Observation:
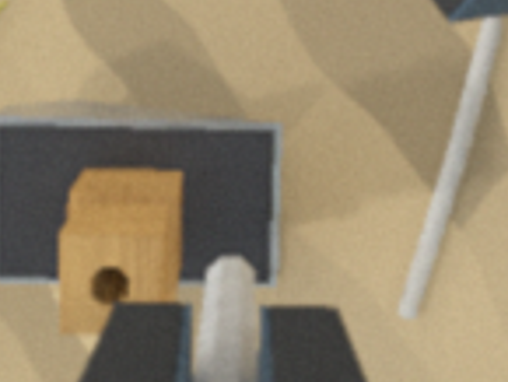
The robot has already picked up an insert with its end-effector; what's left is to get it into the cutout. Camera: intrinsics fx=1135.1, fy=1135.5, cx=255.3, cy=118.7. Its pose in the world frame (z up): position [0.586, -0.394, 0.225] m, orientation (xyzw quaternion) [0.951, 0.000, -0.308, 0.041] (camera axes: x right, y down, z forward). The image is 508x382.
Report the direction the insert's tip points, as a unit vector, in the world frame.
[-0.59, 0.02, -0.81]
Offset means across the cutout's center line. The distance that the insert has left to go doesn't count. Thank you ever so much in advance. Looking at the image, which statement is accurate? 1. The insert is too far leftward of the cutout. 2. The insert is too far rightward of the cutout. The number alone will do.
2
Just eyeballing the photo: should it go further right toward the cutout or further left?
It should go further left.
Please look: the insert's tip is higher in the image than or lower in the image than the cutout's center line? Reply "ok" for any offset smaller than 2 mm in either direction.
higher
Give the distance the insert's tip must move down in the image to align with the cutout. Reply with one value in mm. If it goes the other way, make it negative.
12.0
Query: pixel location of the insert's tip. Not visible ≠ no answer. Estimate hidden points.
(230, 279)
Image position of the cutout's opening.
(110, 286)
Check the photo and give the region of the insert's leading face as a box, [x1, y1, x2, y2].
[207, 257, 253, 302]
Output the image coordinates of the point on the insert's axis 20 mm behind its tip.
(228, 315)
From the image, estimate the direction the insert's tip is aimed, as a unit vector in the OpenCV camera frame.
[-0.01, -0.09, 1.00]
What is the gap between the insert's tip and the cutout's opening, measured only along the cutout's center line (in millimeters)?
41.9
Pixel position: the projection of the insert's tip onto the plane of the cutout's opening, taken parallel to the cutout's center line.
(226, 221)
